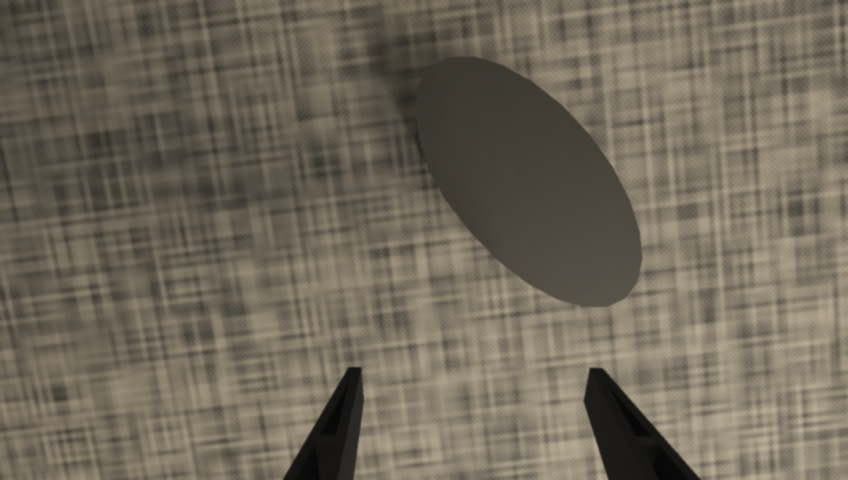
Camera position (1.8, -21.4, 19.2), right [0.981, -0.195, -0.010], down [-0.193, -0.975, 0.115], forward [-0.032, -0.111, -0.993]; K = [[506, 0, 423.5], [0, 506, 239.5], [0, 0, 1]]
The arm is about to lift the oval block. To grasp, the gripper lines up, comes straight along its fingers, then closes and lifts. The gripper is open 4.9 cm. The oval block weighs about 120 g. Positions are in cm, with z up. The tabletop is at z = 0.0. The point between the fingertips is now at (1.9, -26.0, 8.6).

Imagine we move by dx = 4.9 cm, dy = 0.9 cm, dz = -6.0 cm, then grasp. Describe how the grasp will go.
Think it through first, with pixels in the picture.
Open fingertips: (523, 259) and (671, 259)
Their height above the table: 2.6 cm
Way in: a finger hits the oval block at (532, 285).
Answer: A finger hits the oval block on the way in.

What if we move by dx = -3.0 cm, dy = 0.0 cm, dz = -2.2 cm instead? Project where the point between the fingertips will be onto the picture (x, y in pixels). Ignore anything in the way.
(356, 371)
